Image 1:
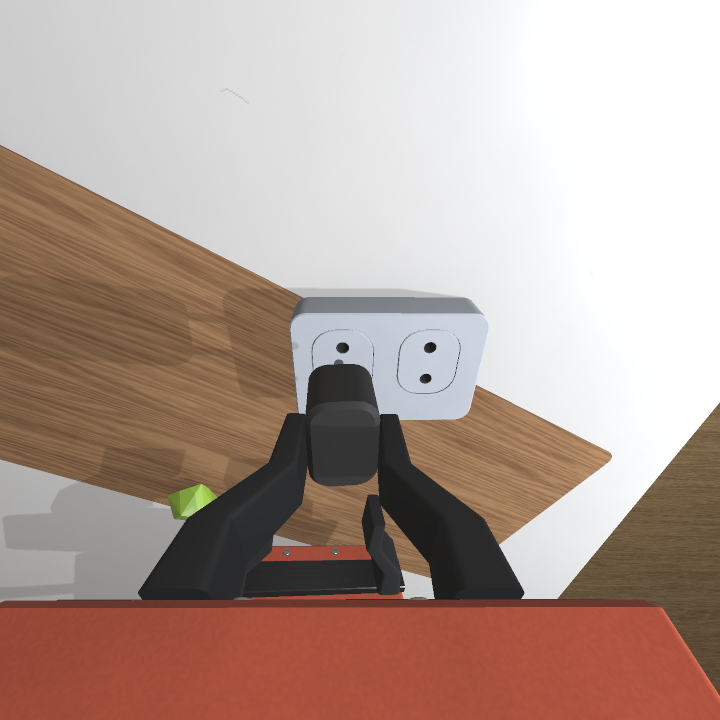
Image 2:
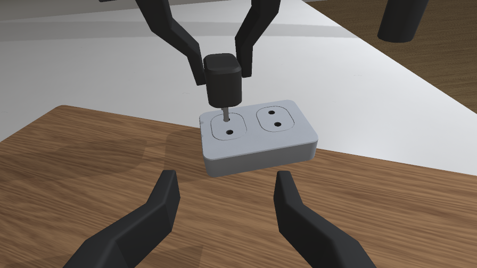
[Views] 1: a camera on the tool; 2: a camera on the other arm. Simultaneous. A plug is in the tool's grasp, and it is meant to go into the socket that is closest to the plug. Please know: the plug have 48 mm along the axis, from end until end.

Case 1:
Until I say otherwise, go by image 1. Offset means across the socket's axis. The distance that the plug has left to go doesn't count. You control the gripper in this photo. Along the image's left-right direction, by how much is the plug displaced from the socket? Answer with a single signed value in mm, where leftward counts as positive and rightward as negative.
+1.7 mm
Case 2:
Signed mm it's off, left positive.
1.7 mm
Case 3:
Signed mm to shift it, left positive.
-1.7 mm
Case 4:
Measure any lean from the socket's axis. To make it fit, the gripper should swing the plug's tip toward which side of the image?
Right
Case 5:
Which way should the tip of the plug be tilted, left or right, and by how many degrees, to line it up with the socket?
Right, 2.6 degrees
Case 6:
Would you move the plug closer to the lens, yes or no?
Yes
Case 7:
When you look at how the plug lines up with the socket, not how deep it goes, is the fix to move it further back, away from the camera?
No
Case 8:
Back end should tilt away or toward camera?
away
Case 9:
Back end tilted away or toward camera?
toward
